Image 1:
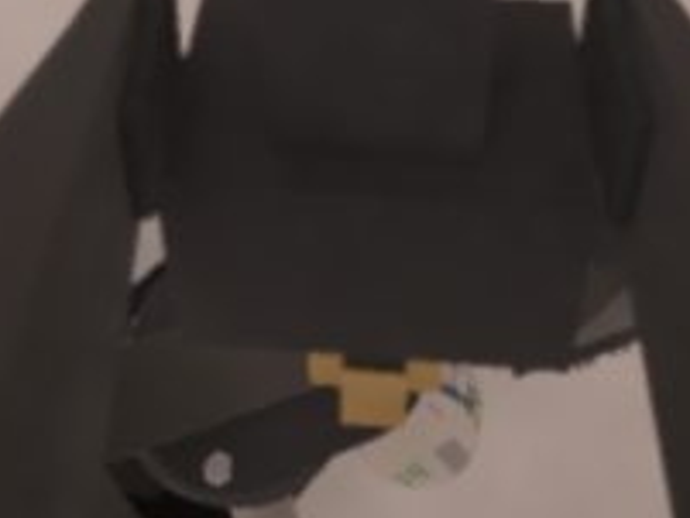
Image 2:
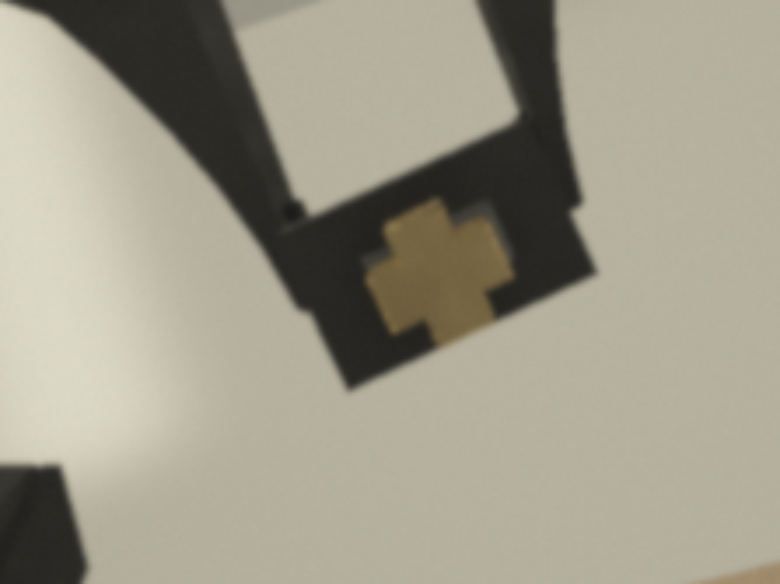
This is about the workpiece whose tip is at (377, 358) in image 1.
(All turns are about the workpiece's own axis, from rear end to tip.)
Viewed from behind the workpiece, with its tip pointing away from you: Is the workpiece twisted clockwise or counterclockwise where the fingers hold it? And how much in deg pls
clockwise, 4°
